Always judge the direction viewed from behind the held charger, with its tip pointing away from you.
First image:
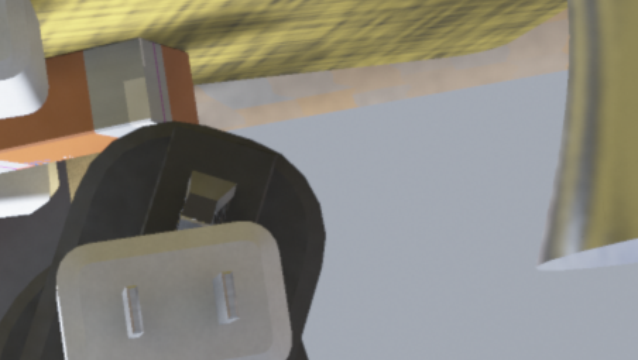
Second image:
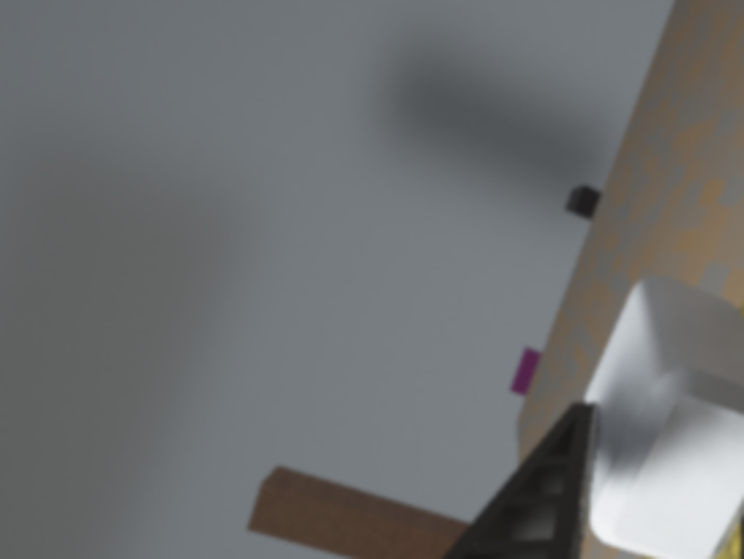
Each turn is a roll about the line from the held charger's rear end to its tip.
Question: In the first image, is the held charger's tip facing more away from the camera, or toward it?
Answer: toward
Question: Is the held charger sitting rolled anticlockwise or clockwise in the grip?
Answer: clockwise
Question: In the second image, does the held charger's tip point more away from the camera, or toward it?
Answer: away
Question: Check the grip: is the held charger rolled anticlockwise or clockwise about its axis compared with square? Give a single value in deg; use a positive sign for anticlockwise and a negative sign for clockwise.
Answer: -25.9
